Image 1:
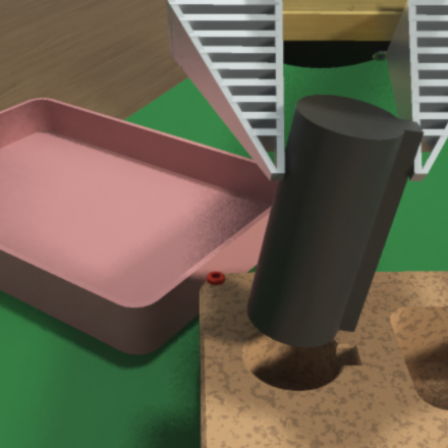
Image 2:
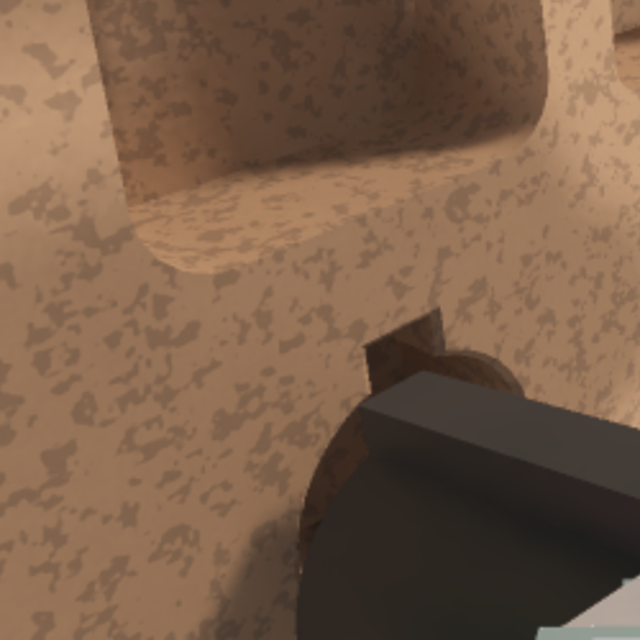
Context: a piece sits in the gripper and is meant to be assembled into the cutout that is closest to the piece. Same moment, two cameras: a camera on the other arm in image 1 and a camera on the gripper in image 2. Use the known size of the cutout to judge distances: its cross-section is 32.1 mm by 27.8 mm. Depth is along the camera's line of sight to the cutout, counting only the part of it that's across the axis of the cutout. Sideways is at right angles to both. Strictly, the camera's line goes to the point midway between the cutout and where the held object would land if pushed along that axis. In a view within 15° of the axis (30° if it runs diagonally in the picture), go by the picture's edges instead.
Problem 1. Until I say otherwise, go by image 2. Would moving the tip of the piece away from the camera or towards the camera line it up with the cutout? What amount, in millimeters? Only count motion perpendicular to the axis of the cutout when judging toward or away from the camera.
Away, 3 mm
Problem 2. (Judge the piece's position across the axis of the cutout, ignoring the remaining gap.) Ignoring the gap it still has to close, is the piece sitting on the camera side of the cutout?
Yes
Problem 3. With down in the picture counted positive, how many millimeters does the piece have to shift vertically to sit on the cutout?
-5 mm
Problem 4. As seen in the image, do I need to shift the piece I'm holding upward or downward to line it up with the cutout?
upward
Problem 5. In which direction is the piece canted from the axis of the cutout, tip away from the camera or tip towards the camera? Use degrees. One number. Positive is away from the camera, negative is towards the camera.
8
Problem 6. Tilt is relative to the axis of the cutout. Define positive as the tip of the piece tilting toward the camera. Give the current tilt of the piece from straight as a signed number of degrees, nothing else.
-8
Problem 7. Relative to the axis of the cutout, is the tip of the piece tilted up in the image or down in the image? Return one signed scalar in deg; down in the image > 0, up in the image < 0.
5
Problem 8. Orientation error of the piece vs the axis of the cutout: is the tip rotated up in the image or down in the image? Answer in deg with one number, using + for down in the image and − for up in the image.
5
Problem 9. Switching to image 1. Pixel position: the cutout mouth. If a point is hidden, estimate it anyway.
(293, 355)
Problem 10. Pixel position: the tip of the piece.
(292, 316)
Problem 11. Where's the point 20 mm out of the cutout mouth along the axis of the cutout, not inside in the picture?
(298, 299)
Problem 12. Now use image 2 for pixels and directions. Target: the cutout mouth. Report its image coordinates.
(425, 492)
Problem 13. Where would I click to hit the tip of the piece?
(431, 565)
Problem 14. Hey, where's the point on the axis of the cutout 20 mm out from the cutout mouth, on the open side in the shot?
(559, 574)
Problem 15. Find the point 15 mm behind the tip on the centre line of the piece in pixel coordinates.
(535, 615)
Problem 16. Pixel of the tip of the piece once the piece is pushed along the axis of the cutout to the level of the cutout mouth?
(374, 526)
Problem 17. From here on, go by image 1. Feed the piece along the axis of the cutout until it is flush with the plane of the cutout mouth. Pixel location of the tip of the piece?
(290, 341)
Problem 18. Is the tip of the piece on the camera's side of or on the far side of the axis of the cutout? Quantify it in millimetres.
Far side, 6 mm
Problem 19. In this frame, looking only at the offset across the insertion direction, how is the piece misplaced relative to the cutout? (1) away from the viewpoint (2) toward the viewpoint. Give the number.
1
